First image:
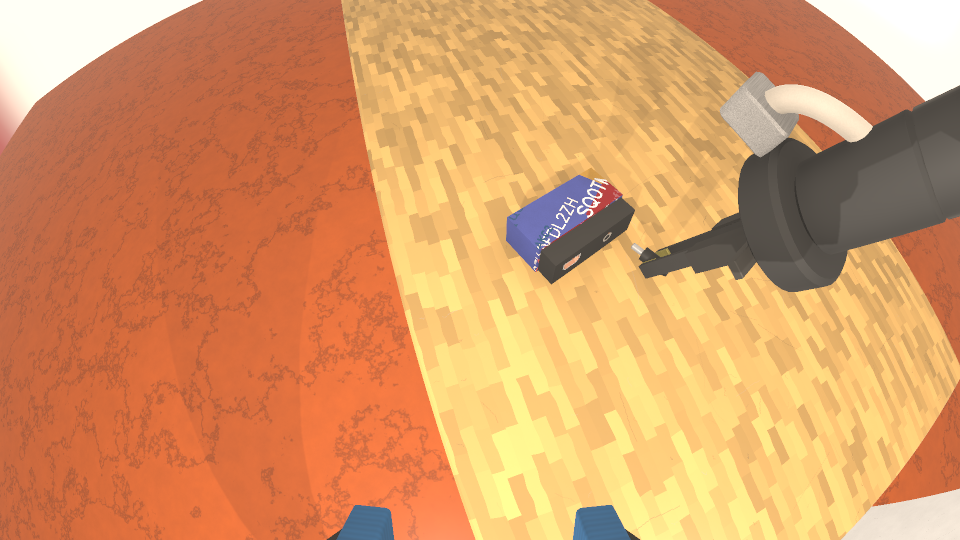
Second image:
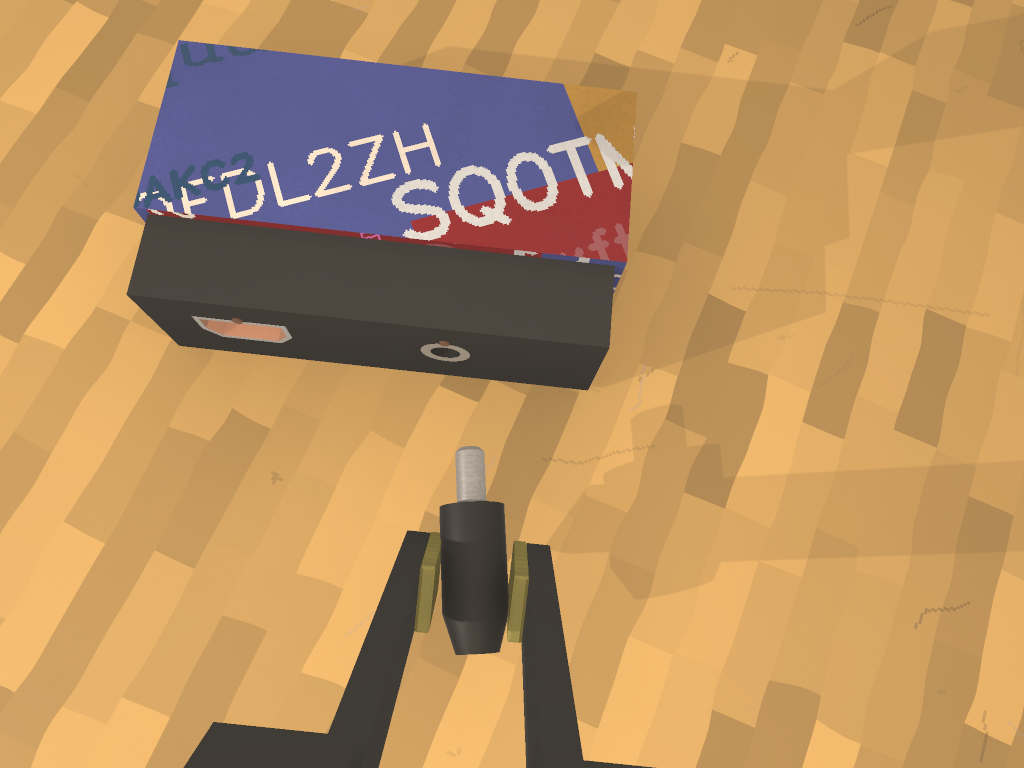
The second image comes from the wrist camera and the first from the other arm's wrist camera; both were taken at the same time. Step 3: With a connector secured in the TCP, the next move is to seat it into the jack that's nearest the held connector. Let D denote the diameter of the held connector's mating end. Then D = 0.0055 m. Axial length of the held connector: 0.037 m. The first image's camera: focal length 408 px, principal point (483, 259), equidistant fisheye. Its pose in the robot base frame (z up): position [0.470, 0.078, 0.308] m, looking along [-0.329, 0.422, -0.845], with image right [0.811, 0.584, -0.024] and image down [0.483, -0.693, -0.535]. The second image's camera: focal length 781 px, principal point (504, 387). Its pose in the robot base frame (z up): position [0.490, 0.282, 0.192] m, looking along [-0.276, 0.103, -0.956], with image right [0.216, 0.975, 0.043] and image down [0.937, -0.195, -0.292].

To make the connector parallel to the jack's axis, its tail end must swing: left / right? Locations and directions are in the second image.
Left
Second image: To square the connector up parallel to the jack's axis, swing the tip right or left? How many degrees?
Right, 9°
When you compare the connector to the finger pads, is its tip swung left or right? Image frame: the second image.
Left
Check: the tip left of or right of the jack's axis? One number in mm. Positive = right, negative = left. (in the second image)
7.0
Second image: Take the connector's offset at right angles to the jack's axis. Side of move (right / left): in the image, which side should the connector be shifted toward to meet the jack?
Left
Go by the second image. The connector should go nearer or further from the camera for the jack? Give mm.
Further, 6.5 mm.
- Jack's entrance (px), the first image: (607, 237)
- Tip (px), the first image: (632, 245)
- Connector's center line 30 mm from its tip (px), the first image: (661, 267)
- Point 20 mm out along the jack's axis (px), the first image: (624, 253)
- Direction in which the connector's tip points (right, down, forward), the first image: [-0.70, -0.60, 0.39]
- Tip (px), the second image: (469, 448)
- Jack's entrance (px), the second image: (445, 352)
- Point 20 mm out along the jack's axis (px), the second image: (433, 447)
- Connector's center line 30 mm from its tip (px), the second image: (475, 612)
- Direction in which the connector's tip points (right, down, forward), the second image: [-0.05, -0.96, 0.28]
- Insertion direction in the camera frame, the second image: [0.10, -0.95, 0.29]
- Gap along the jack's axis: 20.7 mm
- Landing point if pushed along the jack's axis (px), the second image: (481, 346)
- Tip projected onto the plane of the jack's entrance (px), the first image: (614, 228)
